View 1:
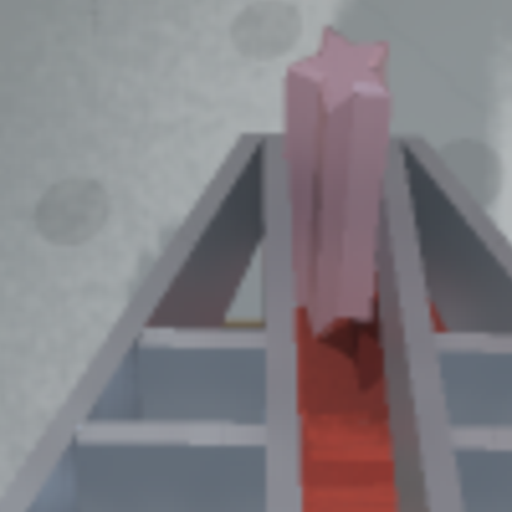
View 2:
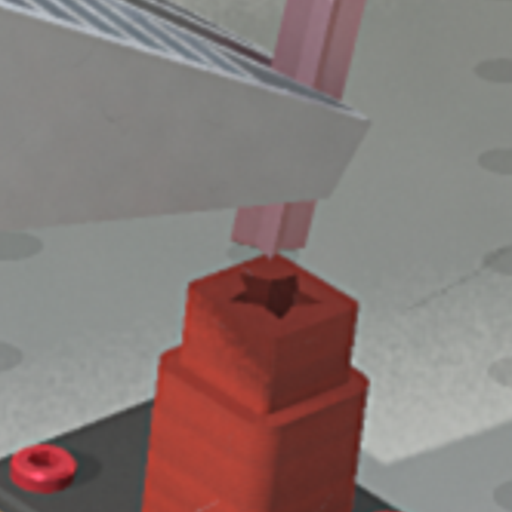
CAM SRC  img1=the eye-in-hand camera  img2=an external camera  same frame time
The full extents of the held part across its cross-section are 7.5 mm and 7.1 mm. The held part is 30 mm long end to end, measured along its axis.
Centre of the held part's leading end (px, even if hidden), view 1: (328, 296)
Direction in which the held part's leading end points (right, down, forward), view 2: [-0.24, 0.82, 0.51]
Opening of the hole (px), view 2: (273, 294)
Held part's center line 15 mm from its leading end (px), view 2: (296, 111)
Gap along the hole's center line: 3 mm
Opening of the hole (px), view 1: (378, 338)
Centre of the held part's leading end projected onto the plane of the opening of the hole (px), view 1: (330, 317)
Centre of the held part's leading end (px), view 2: (265, 241)
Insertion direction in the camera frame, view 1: [0.09, 0.69, 0.72]
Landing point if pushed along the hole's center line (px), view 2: (261, 272)
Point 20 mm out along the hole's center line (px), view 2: (296, 113)
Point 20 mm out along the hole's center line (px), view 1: (370, 207)

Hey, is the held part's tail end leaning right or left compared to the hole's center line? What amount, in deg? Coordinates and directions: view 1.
5 deg right

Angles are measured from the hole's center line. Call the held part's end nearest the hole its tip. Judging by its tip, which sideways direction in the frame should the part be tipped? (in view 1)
Right

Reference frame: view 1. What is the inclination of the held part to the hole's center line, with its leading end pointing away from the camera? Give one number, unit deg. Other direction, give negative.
-3

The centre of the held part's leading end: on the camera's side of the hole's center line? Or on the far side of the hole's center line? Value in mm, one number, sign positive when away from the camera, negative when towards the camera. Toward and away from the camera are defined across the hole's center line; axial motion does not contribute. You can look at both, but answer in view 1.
2

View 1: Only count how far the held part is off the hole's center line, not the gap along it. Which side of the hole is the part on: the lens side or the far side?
the far side

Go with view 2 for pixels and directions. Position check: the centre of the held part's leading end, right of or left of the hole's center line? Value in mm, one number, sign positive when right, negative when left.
-1

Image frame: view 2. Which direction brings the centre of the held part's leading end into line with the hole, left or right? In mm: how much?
1 mm right

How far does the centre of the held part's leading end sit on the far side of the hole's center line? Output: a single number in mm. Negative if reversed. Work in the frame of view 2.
4

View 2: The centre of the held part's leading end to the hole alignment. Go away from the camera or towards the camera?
Towards
